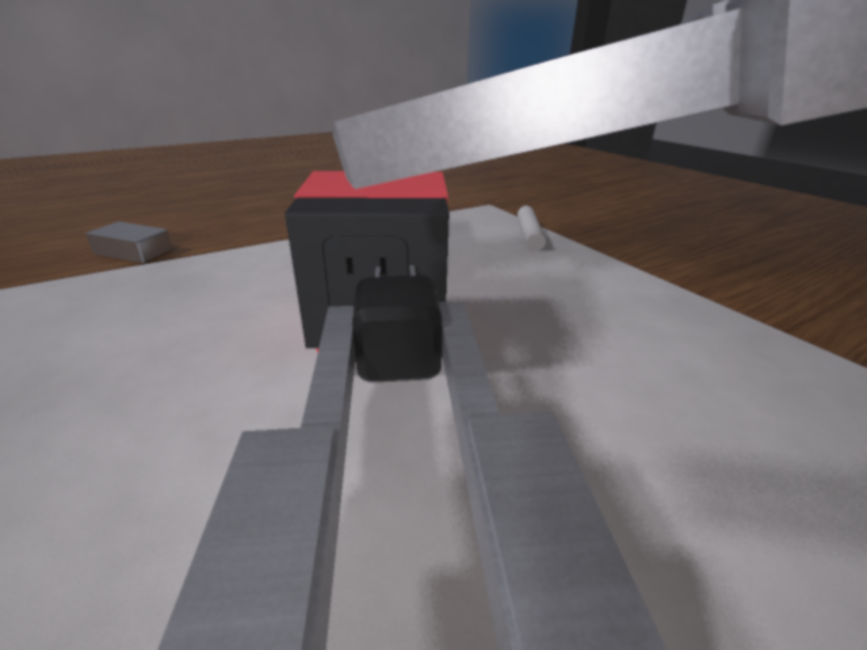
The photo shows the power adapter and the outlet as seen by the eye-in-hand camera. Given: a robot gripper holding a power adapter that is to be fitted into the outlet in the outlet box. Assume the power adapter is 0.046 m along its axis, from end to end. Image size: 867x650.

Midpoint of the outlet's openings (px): [367, 278]
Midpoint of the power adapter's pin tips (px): [395, 286]
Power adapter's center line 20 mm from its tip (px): [396, 310]
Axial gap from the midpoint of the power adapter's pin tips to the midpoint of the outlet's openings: 4.4 mm
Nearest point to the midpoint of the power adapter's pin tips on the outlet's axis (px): [366, 283]
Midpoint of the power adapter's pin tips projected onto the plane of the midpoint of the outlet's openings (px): [396, 280]
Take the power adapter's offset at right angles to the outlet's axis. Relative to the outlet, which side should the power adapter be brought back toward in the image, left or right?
Left
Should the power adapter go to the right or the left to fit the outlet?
It should go to the left.
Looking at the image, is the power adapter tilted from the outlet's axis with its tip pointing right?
No
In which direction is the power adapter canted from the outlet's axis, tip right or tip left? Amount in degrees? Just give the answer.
3 degrees left
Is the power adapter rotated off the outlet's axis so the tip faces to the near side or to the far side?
Far side
